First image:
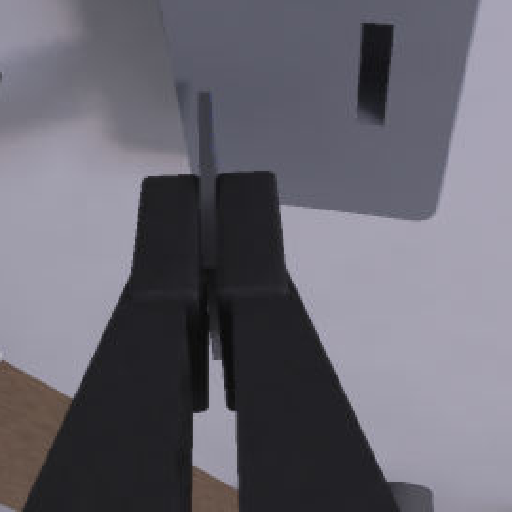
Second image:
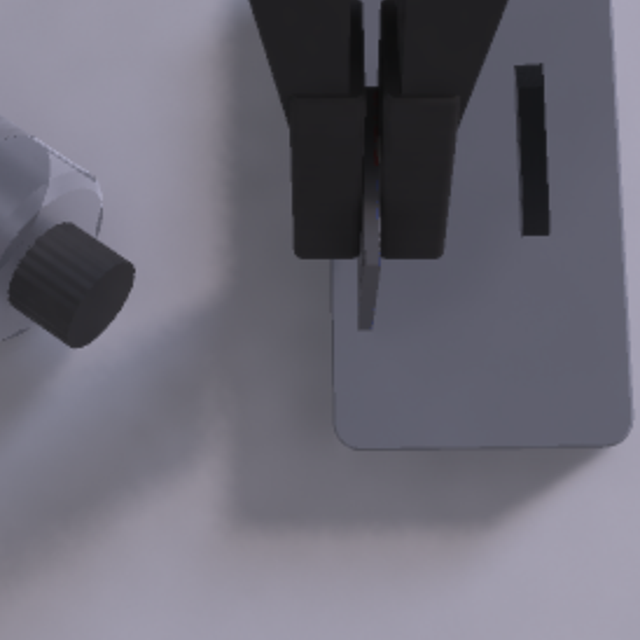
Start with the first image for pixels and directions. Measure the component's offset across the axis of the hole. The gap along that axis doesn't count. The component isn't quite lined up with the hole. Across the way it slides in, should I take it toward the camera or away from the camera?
toward

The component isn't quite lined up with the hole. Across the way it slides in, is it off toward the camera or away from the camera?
away

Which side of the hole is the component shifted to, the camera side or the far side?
The far side, 17.4 mm.

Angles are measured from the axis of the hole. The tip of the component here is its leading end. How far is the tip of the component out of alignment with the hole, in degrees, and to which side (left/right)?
10.4 degrees, left

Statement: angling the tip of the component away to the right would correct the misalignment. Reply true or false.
true

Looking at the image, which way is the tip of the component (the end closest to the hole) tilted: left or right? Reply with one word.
left

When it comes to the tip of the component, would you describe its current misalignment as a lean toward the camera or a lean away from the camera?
Away

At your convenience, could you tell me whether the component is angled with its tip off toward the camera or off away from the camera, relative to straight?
Away

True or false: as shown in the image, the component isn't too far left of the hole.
False

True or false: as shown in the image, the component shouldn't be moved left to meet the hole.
True
